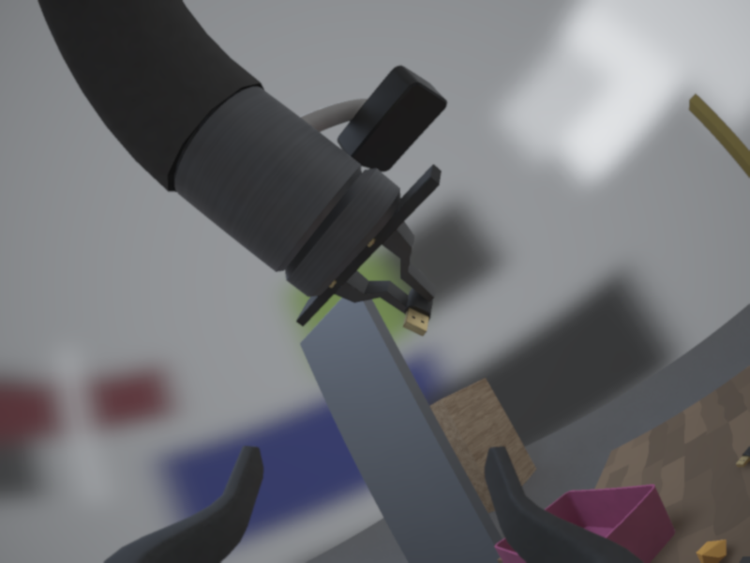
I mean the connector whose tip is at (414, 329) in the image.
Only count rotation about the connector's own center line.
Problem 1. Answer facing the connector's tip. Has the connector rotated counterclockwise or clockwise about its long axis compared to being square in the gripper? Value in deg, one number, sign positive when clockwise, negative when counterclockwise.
-15
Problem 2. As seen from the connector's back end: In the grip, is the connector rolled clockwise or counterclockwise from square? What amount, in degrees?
15° clockwise
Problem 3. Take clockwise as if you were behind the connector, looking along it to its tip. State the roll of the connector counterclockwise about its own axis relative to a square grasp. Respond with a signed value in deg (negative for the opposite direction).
-15
